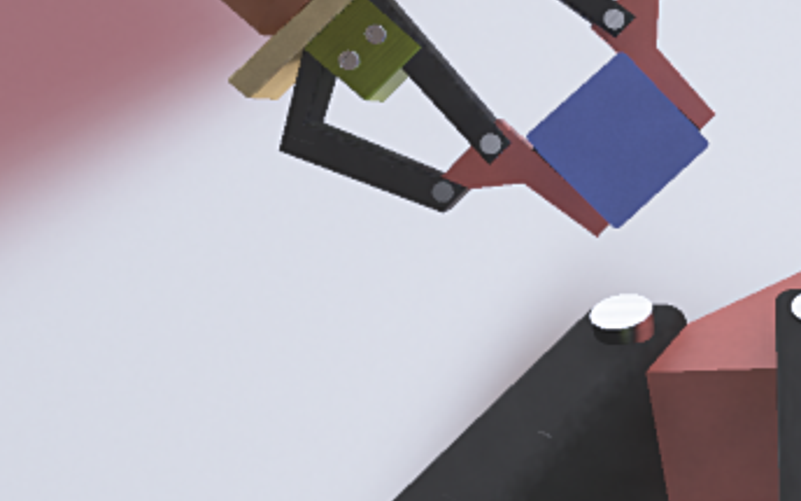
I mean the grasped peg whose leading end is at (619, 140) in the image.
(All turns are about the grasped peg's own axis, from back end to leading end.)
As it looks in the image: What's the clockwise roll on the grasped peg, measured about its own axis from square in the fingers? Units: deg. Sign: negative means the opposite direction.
4
